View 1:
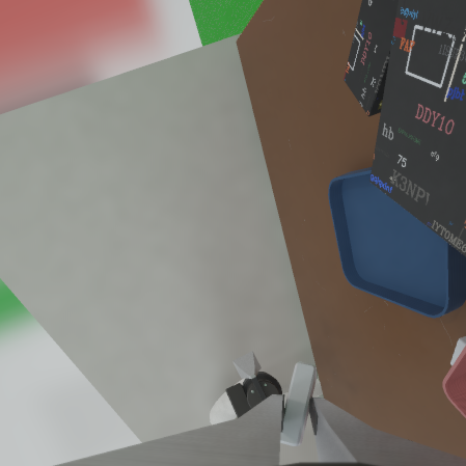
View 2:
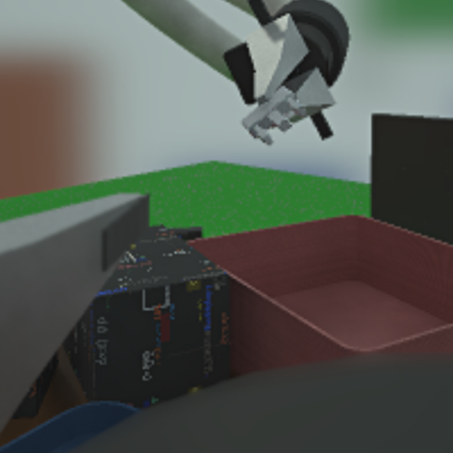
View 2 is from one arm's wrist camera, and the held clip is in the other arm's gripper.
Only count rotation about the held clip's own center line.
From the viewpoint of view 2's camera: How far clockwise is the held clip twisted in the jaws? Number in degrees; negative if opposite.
-11
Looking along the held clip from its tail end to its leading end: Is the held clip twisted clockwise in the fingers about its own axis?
yes
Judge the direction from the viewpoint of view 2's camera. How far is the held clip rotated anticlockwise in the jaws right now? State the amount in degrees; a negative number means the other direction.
+11
